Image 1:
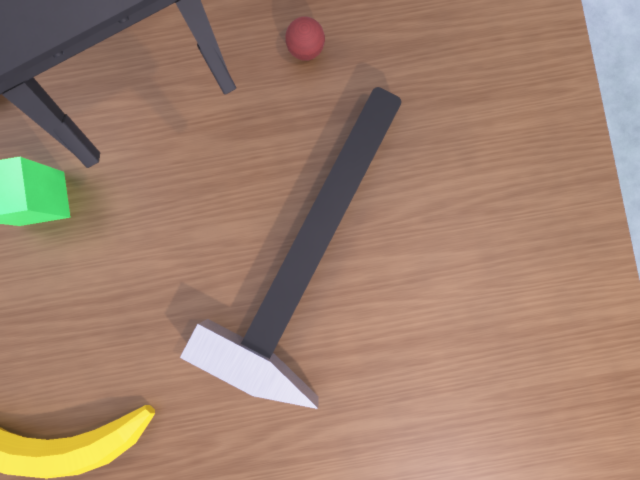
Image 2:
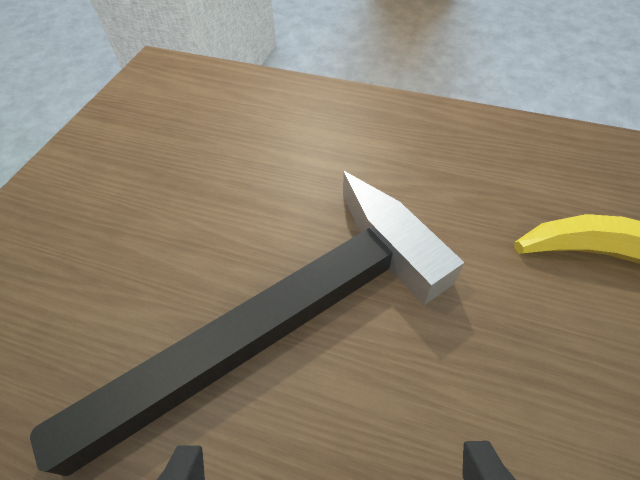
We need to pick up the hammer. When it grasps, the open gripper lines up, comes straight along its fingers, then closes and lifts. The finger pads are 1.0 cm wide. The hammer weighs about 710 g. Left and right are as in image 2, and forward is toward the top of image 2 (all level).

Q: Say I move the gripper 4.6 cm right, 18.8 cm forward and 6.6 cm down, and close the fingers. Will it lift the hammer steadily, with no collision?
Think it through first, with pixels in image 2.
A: Open fingertips: [336, 174] and [453, 171]
Their height above the table: 5.7 cm
Way in: clear.
Between the pads: nothing. They close 3.3 cm to the side of it.
Answer: No

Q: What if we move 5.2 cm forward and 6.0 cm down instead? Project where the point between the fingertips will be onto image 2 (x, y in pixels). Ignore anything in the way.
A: [331, 362]
